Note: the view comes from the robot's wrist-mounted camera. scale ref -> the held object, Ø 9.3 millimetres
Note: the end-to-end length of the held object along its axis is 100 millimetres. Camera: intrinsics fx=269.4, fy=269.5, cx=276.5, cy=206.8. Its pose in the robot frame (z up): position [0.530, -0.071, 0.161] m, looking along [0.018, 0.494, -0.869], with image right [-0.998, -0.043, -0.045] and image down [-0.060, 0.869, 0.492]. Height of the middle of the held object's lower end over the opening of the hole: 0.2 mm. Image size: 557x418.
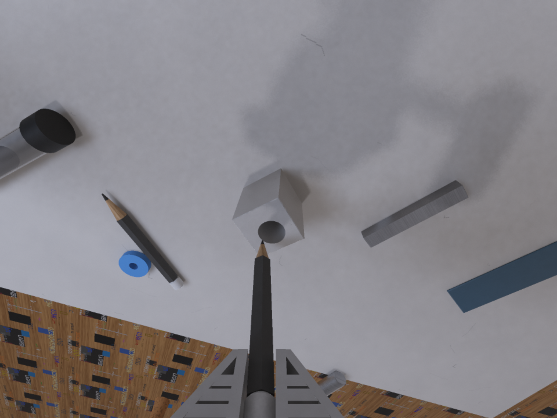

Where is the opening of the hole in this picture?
(271, 232)

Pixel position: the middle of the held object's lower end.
(262, 241)

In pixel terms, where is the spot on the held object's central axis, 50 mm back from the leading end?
(261, 301)

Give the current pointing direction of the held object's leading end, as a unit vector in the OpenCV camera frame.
[-0.04, -0.40, 0.91]

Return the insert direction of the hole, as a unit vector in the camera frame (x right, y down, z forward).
[0.05, -0.49, 0.87]

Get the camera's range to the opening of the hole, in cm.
15.9 cm

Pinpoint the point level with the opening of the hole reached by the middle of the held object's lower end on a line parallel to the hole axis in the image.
(262, 240)

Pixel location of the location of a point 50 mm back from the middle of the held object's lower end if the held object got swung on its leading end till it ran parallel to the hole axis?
(251, 309)

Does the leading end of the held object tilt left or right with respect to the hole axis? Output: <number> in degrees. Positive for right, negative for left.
-4

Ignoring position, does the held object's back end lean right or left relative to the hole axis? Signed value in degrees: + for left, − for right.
-4

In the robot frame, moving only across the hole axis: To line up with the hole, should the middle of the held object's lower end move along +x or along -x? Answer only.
-x

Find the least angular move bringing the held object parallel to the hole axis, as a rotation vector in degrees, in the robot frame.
[-6, 5, 0]

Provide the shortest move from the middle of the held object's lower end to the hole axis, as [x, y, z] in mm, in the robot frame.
[-5.3, -6.5, 0.0]

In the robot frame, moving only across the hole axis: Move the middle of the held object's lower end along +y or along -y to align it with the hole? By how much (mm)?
-y, 6.5 mm

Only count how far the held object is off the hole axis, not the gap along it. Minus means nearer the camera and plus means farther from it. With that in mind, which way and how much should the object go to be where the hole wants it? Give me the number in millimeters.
-6.9 mm

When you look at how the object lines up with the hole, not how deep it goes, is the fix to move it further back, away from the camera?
No

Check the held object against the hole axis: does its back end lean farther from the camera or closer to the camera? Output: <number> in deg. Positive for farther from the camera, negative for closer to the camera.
-6

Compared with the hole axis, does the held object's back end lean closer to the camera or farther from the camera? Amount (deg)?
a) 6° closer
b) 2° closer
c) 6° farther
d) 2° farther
a

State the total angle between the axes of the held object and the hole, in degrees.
8°
